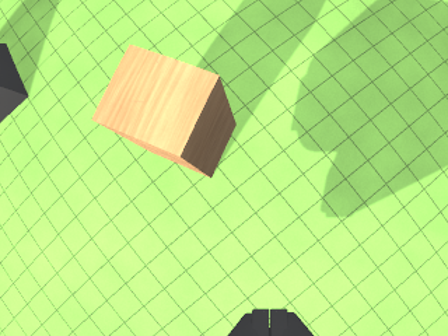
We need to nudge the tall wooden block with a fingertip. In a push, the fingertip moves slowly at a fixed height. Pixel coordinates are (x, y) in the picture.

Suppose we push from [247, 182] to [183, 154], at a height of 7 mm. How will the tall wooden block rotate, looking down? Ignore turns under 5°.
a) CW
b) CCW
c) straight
a
